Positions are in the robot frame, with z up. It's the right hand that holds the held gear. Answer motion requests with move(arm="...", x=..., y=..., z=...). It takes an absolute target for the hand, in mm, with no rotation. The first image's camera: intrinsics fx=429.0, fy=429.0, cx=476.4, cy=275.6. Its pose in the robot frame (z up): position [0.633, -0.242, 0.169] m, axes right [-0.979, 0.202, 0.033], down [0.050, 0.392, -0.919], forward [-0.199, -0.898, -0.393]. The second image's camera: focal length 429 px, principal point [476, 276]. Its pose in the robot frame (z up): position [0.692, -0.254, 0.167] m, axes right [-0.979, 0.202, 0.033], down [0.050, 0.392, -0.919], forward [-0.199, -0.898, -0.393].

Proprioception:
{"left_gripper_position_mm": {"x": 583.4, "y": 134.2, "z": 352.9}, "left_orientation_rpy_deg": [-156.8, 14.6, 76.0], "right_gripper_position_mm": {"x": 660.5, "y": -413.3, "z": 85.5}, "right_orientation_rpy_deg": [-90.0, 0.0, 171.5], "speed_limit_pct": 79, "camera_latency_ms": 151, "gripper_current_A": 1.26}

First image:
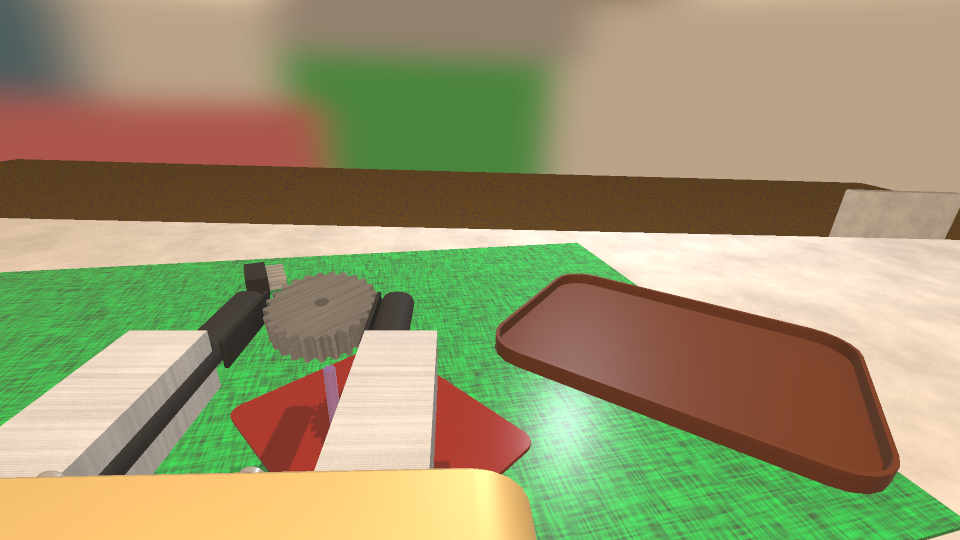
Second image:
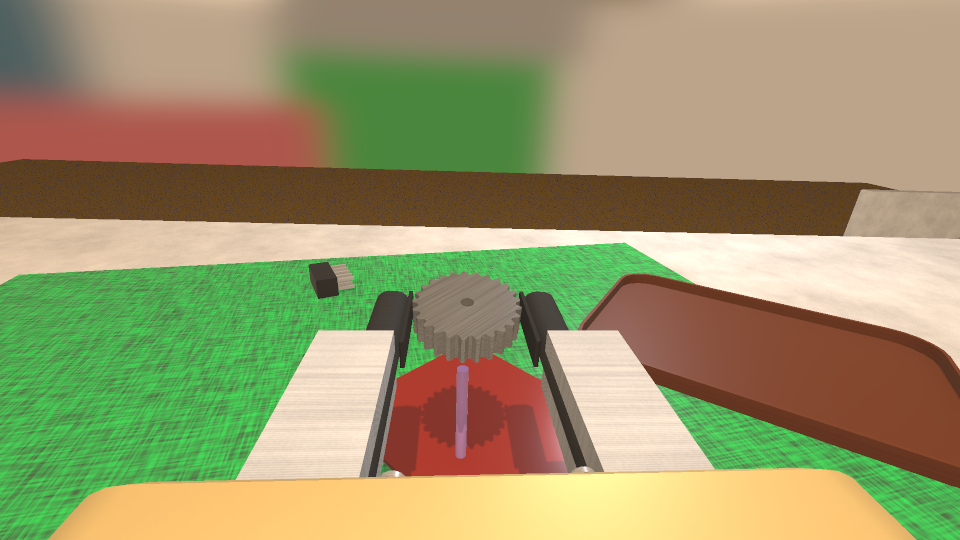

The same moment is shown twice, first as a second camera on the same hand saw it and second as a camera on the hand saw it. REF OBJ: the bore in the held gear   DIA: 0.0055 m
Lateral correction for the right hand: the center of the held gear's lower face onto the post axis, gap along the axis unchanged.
move(arm="right", x=661.6, y=-413.5, z=85.5)

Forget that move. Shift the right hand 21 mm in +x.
move(arm="right", x=681.5, y=-413.3, z=85.5)
